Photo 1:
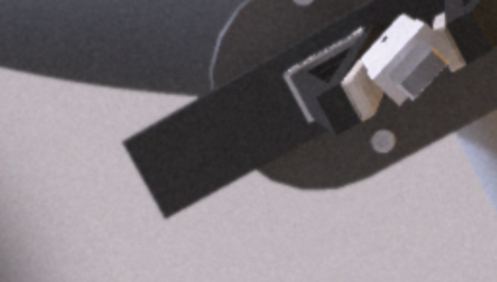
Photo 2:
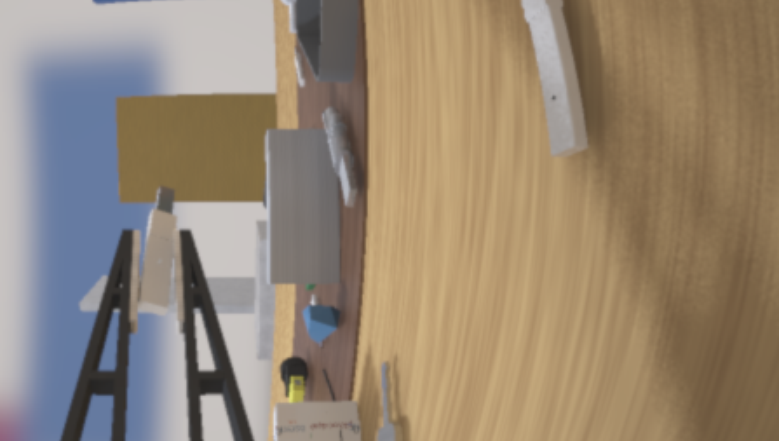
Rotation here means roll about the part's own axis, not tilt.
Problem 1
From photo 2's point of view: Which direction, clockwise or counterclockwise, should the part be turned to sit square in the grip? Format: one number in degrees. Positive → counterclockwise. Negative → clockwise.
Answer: 18
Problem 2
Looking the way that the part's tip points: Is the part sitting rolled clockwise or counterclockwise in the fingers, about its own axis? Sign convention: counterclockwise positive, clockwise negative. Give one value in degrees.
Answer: -18
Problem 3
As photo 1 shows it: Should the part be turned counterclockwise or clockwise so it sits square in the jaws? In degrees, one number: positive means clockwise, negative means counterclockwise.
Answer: 18
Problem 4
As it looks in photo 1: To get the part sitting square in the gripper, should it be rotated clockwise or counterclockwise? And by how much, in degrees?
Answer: clockwise, 18°
